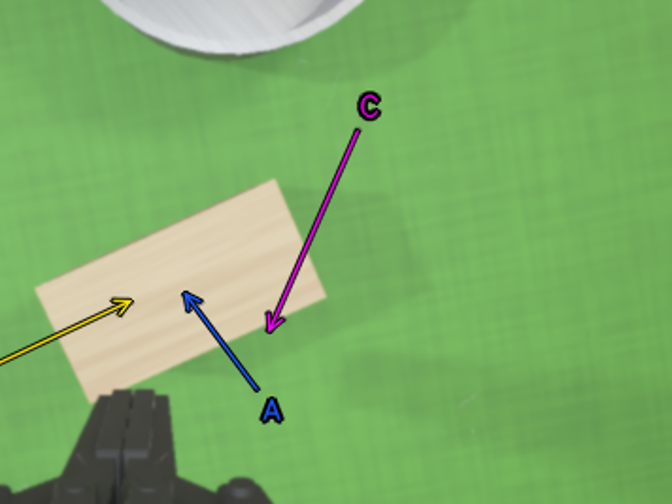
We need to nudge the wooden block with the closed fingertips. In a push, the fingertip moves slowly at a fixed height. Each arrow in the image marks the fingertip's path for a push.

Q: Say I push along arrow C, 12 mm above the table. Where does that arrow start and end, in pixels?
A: From (357, 130) to (269, 330)

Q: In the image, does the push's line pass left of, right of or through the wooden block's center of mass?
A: Right of it

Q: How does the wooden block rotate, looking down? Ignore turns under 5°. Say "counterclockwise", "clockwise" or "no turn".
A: clockwise
